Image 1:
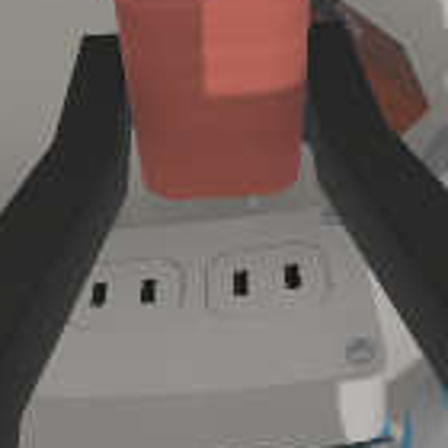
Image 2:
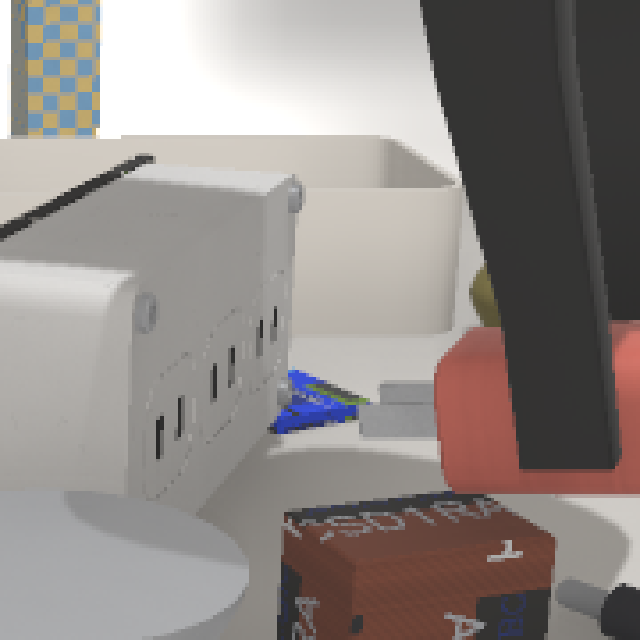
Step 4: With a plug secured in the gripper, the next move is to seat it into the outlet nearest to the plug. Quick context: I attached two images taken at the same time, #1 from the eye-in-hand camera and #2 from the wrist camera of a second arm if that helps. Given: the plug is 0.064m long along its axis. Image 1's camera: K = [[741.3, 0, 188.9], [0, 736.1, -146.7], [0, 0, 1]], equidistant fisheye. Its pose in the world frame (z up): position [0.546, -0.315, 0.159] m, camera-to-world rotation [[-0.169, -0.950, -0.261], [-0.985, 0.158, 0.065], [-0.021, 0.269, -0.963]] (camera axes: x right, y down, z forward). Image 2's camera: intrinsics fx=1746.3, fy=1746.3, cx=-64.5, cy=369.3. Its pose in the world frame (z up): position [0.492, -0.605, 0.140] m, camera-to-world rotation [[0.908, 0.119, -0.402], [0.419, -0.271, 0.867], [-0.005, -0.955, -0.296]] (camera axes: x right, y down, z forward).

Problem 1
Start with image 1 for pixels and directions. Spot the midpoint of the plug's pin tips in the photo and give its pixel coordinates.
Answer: (222, 199)
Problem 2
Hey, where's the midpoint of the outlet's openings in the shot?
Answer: (266, 279)
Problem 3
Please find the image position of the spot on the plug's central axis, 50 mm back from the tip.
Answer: (213, 23)
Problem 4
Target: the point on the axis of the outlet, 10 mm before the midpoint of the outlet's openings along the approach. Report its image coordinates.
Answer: (262, 254)
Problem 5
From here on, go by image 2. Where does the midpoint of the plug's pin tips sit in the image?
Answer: (370, 410)
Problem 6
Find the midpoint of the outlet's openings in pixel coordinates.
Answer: (169, 427)
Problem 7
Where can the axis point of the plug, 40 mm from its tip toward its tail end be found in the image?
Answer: (602, 407)
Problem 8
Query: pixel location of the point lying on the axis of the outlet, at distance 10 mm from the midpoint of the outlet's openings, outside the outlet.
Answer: (221, 434)
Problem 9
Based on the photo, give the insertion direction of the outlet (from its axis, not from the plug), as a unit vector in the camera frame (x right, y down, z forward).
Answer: [-0.91, -0.12, 0.40]
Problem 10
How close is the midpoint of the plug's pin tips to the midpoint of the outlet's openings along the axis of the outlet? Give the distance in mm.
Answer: 35.6 mm
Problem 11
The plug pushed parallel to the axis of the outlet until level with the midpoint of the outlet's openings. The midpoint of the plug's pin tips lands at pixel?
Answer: (180, 386)
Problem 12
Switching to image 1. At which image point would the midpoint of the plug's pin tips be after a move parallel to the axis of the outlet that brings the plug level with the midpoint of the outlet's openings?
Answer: (244, 301)
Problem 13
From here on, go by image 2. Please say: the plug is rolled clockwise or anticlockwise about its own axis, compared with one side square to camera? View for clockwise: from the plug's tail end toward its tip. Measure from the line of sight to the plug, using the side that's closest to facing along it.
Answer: anticlockwise
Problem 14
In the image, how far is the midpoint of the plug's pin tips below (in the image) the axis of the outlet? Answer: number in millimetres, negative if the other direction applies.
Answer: -7.8
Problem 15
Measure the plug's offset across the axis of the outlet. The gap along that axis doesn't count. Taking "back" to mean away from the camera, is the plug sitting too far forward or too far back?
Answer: too far back
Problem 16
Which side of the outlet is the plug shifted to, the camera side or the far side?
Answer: The far side, 3.3 mm.
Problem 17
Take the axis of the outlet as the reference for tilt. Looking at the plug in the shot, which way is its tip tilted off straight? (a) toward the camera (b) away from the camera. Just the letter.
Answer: b
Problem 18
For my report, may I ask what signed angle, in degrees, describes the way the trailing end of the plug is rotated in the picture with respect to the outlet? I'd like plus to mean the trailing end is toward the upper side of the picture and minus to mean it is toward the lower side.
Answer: +8°
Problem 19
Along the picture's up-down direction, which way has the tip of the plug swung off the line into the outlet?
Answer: Downward
